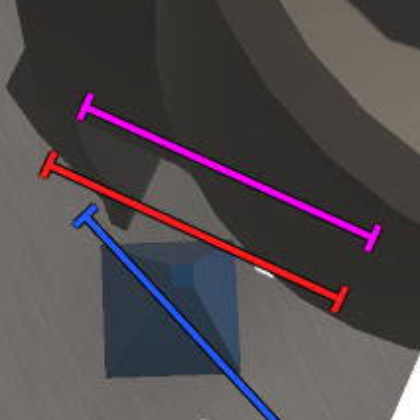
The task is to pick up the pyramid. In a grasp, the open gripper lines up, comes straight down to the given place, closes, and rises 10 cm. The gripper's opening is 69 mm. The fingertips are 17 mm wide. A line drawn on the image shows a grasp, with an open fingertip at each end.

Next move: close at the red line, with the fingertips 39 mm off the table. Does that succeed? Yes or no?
No
